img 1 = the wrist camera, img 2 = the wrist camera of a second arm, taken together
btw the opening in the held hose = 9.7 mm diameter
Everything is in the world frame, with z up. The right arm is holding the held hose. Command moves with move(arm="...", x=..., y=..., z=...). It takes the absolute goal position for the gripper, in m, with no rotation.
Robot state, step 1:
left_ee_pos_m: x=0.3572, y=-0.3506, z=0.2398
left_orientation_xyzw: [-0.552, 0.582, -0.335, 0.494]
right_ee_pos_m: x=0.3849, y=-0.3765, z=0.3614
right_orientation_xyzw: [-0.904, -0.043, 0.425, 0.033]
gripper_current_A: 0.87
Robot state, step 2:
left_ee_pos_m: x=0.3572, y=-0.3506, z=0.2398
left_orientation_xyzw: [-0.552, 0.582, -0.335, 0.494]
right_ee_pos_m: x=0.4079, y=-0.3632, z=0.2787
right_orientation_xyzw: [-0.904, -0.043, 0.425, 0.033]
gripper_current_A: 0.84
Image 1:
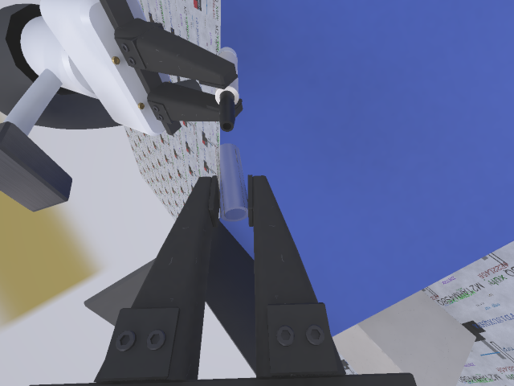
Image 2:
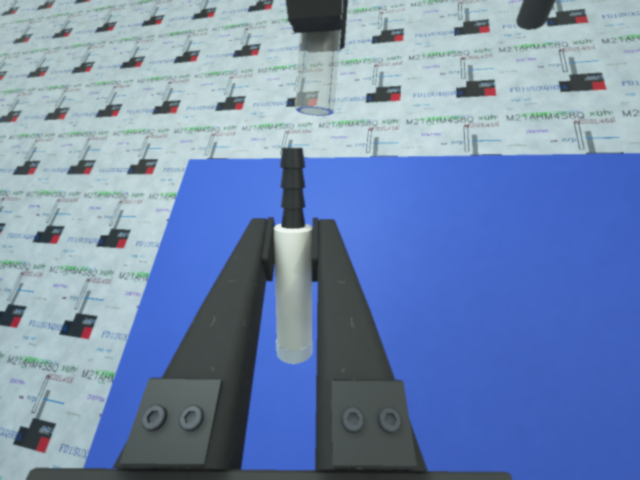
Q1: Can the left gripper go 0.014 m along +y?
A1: move(arm="left", x=0.3572, y=-0.3366, z=0.2398)
